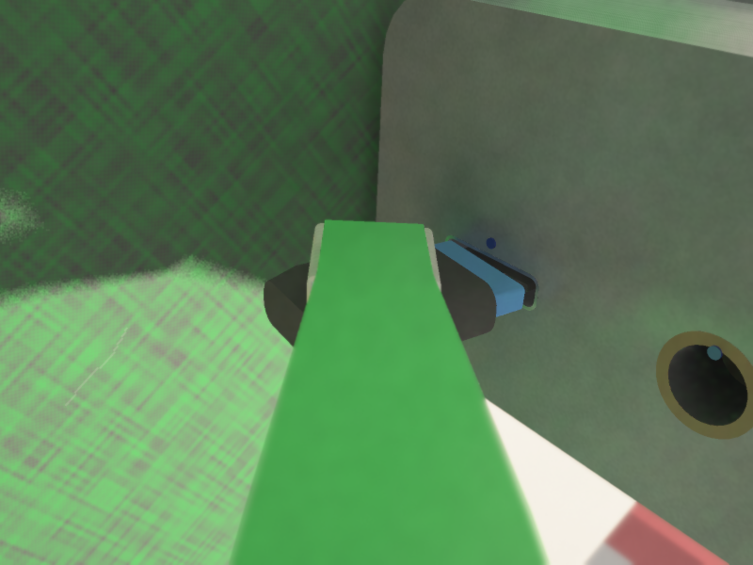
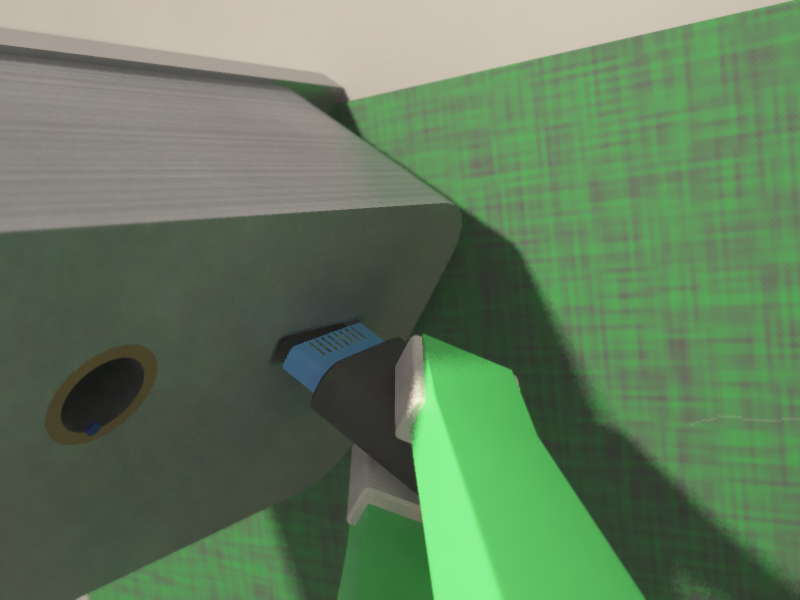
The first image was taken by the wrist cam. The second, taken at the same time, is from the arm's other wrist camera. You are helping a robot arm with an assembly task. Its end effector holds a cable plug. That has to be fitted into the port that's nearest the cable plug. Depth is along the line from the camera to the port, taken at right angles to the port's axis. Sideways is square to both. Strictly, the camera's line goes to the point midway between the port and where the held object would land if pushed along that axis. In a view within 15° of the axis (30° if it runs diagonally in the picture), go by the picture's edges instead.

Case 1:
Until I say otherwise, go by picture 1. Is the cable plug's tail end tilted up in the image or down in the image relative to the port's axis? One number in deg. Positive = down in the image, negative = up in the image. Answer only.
-3
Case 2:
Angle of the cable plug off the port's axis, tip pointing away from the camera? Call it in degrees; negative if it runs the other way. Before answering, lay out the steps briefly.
If it were straight, the cable plug would be seen about 48° from end-on
It's seen about 53° from end-on
Its tail end leans 53 - 48 = 5° away from the camera, so its tip points towards the camera
Answer: -5
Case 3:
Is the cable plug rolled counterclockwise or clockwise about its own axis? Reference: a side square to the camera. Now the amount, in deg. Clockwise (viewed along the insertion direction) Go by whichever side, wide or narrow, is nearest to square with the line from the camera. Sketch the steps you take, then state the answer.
Across its tip, its midline runs from (482, 284) to (486, 261)
Square to the camera, that would run from (488, 285) to (480, 260)
So it's rolled about 35° clockwise
Answer: Clockwise, 35 deg
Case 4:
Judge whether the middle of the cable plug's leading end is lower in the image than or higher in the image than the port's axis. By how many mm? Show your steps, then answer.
Tip at (484, 273), port at (488, 271)
Gap along the axis ≈ 1.1 mm
Pushed straight in, it lands at (488, 271)
Its miss has a component of 0.3 px down in the image
Scale that way ≈ 5.65 px/mm
Offset = 0.3 / 5.65 = 0.1 mm
Answer: Lower, 0.1 mm
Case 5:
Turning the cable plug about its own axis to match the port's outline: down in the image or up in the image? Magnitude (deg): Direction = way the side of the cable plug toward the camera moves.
Up, 1 deg
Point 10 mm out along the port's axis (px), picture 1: (447, 286)
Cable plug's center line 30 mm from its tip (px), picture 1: (337, 314)
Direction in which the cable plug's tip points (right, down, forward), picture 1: [0.84, -0.22, 0.49]
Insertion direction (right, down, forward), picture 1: [0.79, -0.26, 0.56]
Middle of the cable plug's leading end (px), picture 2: (322, 343)
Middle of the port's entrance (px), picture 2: (318, 339)
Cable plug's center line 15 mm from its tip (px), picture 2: (391, 396)
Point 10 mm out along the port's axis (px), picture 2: (360, 375)
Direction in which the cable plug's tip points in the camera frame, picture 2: [-0.77, -0.55, 0.33]
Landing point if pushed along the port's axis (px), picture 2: (318, 339)
